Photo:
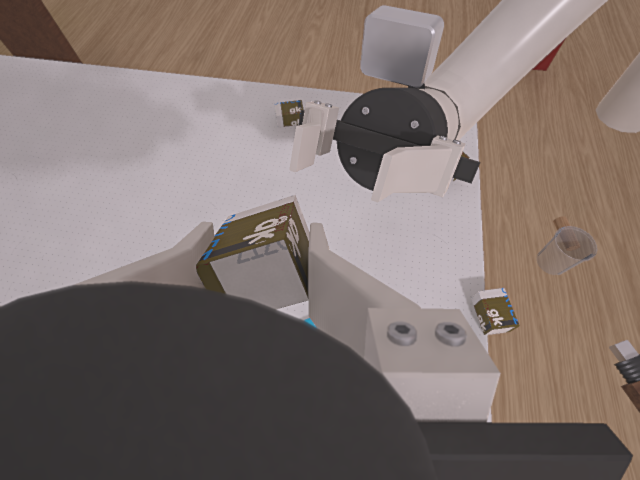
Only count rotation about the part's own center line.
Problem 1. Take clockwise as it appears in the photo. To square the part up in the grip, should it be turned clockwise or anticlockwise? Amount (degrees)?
Clockwise, 19°

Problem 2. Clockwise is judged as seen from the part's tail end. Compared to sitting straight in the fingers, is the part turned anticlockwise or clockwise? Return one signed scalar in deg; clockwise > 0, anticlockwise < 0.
-19

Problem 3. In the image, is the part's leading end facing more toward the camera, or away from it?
Away

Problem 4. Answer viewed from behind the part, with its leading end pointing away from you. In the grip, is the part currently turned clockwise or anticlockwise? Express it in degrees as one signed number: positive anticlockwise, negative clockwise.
19
